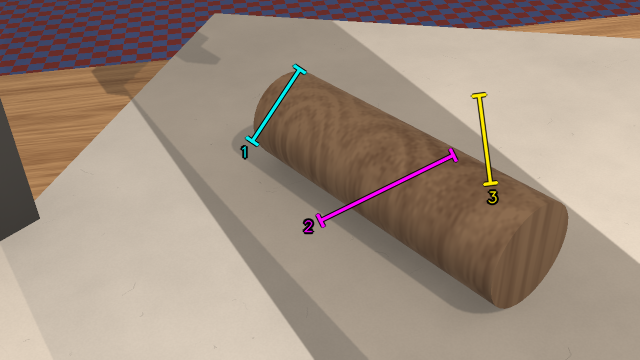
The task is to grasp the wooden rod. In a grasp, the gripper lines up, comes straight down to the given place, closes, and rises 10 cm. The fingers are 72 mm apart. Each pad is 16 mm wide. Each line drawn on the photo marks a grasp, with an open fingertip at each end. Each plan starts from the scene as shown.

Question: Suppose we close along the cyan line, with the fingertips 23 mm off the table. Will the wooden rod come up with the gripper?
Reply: No.

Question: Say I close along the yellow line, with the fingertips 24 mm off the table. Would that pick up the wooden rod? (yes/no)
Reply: no
